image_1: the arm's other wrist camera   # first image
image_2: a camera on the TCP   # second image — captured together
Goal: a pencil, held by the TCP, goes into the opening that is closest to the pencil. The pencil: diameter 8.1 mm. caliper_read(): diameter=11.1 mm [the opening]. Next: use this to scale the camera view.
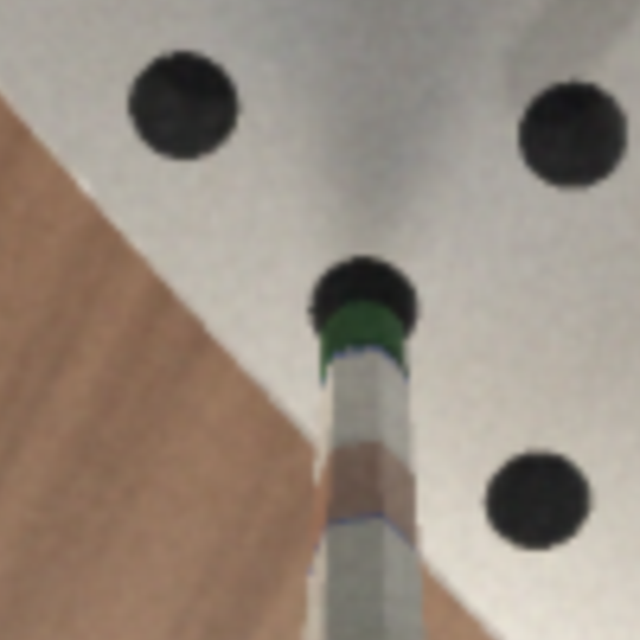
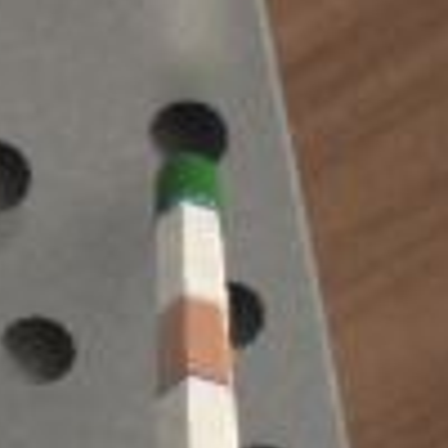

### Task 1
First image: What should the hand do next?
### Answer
It's lined up and straight, so guide it straight in.

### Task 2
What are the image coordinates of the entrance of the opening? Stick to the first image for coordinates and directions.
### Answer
[363, 309]

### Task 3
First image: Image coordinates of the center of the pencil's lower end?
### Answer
[363, 339]

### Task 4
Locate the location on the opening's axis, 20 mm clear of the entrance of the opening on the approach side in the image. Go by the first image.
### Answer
[363, 365]

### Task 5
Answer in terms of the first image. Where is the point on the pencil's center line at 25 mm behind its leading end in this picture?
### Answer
[363, 420]

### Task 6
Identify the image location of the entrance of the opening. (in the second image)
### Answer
[187, 138]

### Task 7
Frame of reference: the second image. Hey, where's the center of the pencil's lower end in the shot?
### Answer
[187, 179]

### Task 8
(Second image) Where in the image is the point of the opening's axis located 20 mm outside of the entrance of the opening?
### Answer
[190, 195]

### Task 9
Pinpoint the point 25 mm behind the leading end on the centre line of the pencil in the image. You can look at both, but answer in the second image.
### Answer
[190, 261]

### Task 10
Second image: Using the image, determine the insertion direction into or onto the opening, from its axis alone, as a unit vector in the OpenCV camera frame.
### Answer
[0.00, -0.32, 0.95]

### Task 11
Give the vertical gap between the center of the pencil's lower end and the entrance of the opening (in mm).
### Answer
13.3

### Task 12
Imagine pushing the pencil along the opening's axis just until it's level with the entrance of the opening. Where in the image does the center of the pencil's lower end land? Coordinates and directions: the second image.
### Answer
[185, 142]

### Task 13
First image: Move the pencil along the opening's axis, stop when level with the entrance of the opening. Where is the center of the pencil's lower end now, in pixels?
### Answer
[363, 303]
